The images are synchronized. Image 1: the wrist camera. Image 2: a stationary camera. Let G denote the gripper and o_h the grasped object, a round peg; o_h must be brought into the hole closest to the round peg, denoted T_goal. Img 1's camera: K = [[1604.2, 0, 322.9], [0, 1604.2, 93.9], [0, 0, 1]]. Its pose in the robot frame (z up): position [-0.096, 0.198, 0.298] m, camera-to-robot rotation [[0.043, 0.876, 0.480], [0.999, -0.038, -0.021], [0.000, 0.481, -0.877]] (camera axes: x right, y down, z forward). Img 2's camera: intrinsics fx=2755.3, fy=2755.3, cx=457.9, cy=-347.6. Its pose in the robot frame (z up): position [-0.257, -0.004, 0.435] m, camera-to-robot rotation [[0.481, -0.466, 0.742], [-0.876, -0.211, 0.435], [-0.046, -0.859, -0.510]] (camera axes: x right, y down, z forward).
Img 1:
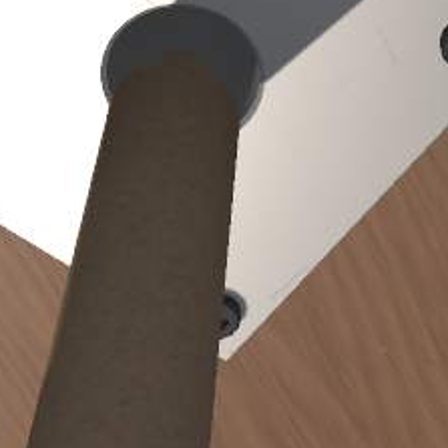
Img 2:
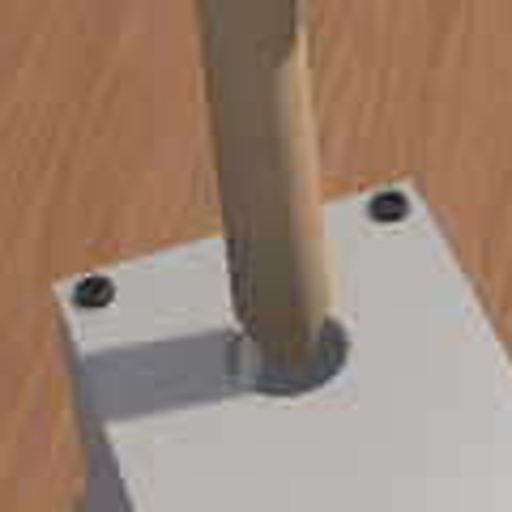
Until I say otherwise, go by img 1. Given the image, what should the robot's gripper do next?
It's lined up and straight, so guide it straight in.
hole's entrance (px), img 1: (182, 77)
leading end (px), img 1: (180, 81)
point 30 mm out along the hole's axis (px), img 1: (159, 219)
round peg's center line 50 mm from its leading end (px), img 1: (136, 347)
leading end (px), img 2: (286, 345)
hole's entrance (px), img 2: (286, 349)
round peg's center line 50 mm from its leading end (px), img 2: (258, 88)
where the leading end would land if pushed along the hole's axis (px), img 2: (287, 350)
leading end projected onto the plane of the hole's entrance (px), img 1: (181, 77)
